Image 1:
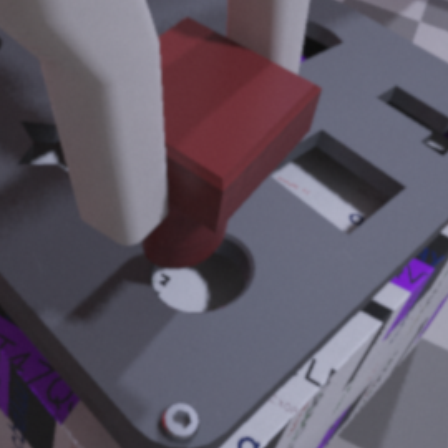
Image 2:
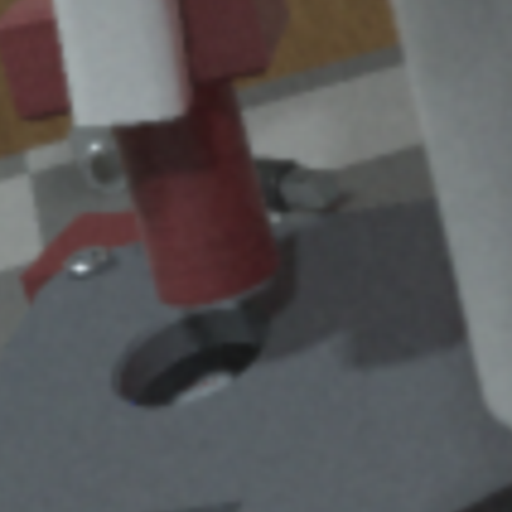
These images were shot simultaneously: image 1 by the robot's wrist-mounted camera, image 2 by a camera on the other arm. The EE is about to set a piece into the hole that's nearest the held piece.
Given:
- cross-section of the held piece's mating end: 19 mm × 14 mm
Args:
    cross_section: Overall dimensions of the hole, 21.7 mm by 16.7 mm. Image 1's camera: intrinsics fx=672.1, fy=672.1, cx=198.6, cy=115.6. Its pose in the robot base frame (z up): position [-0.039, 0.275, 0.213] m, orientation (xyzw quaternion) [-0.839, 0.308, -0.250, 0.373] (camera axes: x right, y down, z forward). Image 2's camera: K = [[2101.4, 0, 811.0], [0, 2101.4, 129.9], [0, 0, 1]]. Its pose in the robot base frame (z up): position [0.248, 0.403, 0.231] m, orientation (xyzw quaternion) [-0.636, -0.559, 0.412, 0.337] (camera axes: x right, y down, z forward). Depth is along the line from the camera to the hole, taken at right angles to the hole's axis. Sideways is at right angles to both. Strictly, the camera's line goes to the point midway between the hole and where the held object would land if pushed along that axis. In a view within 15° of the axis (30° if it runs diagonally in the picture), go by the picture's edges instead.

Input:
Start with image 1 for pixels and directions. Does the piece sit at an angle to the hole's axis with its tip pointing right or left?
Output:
right
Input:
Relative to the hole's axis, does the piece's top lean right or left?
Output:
left
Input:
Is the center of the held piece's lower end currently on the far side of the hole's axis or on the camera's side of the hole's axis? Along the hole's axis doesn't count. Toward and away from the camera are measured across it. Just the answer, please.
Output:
far side
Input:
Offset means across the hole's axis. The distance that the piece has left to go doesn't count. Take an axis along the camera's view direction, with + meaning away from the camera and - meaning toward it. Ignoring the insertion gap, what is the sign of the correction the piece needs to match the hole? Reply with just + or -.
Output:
-
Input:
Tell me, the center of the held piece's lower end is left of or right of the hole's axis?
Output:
left
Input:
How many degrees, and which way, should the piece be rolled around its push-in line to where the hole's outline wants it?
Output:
9° clockwise.
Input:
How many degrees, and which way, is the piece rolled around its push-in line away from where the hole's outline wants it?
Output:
9° counterclockwise.
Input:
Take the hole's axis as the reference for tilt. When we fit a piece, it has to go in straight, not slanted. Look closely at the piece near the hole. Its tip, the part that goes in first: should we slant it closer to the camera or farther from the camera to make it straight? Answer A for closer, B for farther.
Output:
A
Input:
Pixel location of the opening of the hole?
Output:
[203, 268]
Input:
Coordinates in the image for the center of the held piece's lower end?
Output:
[185, 229]
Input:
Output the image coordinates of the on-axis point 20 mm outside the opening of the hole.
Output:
[225, 195]
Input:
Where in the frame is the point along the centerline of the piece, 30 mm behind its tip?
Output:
[199, 117]
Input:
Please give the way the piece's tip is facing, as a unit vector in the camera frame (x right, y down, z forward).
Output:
[-0.09, 0.70, 0.71]
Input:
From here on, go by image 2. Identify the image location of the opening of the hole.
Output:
[192, 351]
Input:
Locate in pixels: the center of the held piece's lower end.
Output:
[219, 276]
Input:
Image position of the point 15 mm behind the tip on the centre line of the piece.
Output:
[186, 154]
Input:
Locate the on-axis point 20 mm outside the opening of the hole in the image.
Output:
[143, 200]
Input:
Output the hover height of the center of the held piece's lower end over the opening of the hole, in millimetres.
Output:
8.0 mm
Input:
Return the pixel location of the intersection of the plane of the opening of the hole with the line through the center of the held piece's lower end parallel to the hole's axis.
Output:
[237, 335]
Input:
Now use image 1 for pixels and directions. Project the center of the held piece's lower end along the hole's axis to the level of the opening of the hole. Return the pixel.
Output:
[177, 257]
